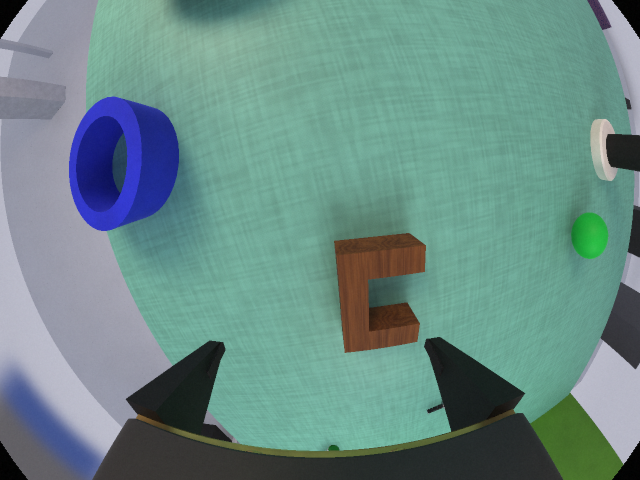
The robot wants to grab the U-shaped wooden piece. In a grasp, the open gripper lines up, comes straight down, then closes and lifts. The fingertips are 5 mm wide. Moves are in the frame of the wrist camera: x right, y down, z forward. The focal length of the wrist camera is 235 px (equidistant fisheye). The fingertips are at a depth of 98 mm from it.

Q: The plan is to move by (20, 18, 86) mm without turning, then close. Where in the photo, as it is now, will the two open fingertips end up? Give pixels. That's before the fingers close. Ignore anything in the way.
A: (288, 323) and (402, 318)

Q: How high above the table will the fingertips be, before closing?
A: 17 mm

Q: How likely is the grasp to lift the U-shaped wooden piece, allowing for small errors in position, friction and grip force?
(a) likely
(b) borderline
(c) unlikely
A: c
